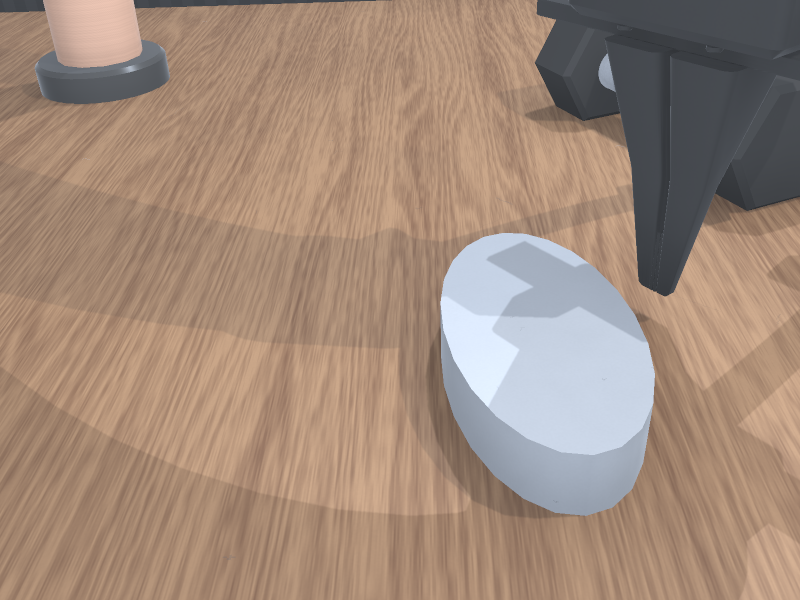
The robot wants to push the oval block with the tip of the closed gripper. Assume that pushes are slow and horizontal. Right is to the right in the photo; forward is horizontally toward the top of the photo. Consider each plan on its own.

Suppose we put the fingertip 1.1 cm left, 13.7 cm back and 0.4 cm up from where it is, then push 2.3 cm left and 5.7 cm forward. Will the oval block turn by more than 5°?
No.

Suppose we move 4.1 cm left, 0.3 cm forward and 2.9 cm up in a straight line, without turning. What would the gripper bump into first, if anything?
Nothing

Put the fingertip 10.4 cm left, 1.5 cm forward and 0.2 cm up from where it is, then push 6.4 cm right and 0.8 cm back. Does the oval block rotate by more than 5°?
Yes

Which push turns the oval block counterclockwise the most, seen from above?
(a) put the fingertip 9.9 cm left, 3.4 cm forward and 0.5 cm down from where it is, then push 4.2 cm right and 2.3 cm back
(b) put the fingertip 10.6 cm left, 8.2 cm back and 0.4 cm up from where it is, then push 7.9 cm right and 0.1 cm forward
(b)

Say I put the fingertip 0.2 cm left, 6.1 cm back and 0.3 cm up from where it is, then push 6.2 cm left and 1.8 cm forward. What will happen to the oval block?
It slides, and turns clockwise by about 15° (seen from above).

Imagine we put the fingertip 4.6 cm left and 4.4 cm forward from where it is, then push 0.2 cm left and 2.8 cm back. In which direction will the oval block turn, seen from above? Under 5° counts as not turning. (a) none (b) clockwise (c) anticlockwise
a
